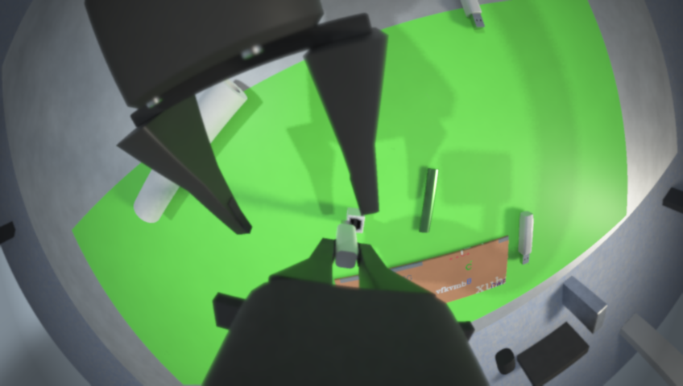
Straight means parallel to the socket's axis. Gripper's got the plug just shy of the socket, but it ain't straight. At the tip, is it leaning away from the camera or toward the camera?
Away
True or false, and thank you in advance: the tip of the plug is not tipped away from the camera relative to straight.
False
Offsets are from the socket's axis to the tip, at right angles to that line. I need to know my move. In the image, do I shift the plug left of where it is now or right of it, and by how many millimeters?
Right of it, 7 mm
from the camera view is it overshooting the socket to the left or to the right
to the left
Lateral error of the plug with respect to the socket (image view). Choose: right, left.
Left
